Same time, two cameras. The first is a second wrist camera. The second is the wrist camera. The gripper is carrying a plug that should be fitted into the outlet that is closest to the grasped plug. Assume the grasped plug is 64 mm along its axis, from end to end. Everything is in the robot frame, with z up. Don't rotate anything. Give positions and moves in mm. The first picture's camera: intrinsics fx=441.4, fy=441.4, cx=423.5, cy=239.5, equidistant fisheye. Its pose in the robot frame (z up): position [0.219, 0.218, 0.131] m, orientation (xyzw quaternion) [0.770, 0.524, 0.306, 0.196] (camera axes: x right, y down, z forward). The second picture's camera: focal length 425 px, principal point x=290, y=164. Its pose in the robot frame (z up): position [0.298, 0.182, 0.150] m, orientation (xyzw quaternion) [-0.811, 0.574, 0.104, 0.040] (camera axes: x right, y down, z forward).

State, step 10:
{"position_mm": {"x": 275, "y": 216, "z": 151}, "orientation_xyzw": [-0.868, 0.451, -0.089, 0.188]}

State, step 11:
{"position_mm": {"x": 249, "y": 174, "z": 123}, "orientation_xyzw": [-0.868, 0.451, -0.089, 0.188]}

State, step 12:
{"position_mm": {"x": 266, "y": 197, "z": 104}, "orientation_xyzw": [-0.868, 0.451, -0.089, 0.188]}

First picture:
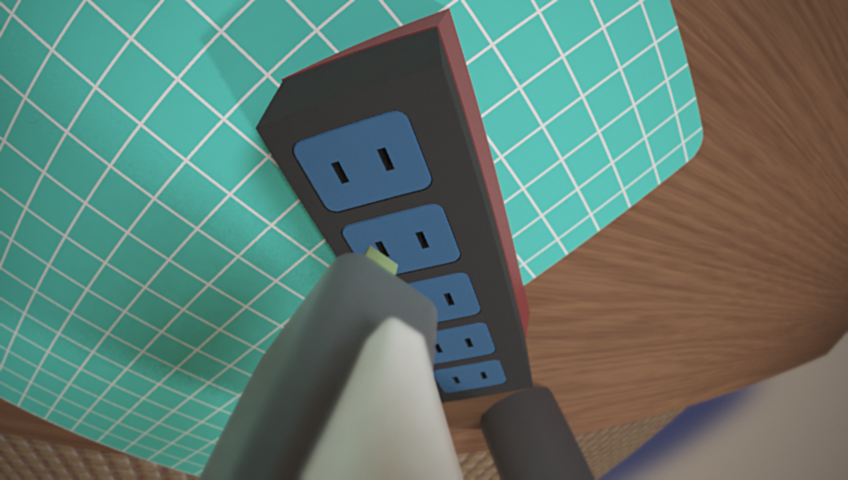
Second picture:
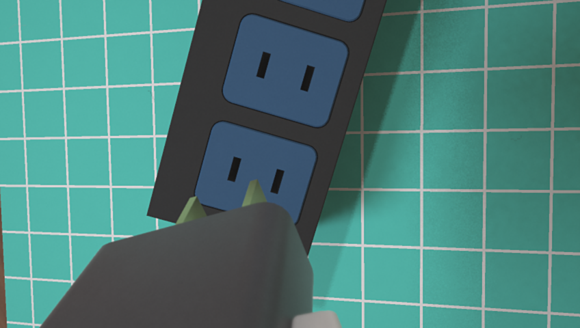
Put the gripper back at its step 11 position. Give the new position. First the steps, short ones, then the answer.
Now at {"x": 266, "y": 197, "z": 104}
Move by {"x": -17, "y": -23, "z": 19}
x: 266 - 17 = 249
y: 197 - 23 = 174
z: 104 + 19 = 123
Answer: {"x": 249, "y": 174, "z": 123}
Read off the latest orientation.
[-0.868, 0.451, -0.089, 0.188]
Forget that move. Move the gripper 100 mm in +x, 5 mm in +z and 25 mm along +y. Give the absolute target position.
{"x": 366, "y": 222, "z": 109}
